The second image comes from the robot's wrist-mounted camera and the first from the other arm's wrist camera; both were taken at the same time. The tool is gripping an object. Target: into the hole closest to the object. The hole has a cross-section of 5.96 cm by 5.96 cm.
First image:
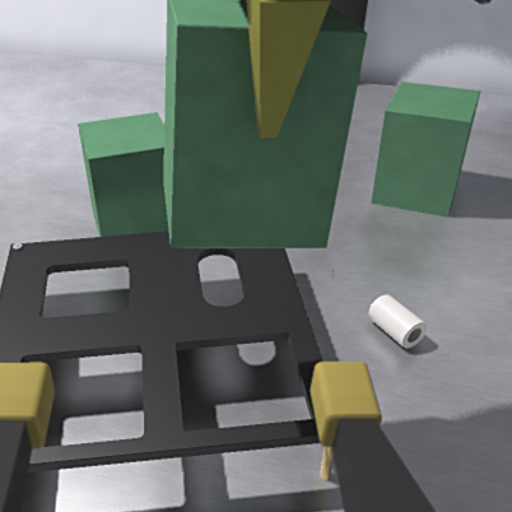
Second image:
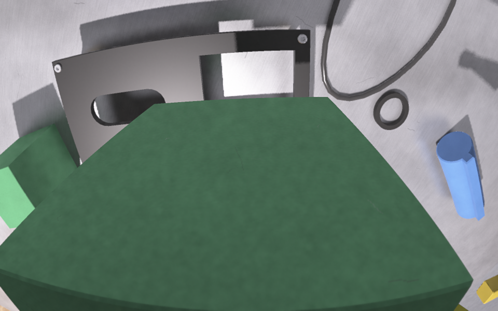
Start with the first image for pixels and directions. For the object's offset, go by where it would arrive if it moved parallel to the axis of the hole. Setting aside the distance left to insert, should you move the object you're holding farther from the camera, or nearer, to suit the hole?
Nearer

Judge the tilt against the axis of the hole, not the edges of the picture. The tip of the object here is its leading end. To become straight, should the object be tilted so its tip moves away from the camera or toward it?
It should be tilted so its tip moves away from the camera.

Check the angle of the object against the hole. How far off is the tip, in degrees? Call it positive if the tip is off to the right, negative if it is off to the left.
-5°

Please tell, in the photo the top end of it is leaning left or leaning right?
right

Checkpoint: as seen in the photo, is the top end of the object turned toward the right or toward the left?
right
